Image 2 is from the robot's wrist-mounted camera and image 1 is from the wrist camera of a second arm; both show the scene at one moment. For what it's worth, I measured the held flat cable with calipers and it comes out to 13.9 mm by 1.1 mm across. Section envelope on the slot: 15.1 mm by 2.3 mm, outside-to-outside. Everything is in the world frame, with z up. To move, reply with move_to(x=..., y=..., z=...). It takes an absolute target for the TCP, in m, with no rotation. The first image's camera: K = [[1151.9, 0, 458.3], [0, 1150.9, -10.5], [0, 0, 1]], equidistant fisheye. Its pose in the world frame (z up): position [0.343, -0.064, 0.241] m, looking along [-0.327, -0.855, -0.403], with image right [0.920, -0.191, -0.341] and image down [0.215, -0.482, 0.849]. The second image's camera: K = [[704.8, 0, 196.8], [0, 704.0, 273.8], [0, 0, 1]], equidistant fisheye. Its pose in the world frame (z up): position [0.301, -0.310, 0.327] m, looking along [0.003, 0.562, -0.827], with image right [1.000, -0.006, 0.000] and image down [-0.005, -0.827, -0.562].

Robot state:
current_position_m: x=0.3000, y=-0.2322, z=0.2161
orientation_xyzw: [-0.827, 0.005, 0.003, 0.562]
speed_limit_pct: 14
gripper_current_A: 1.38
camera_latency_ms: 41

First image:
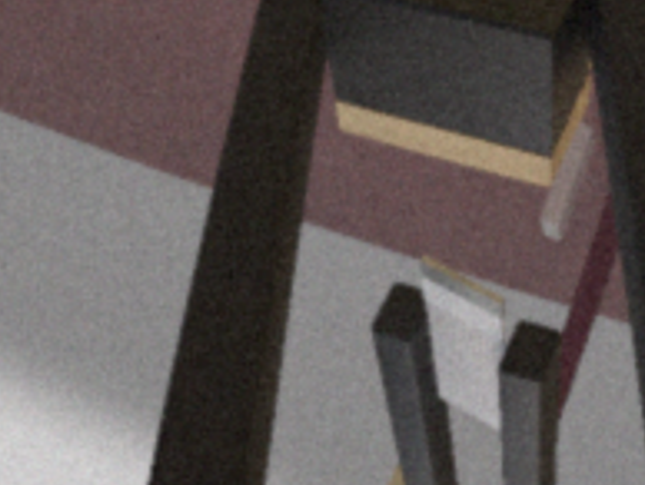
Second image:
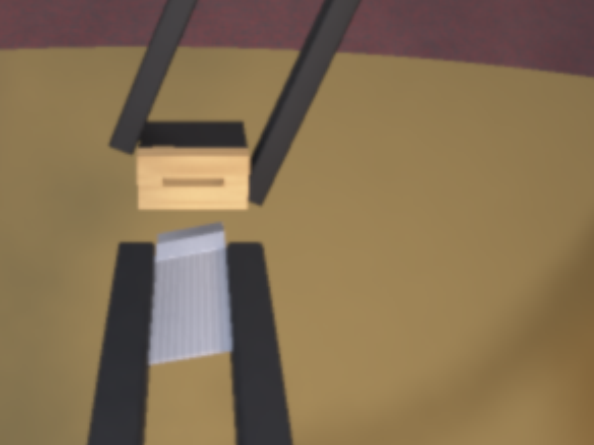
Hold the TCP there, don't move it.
move_to(x=0.3000, y=-0.2322, z=0.2161)
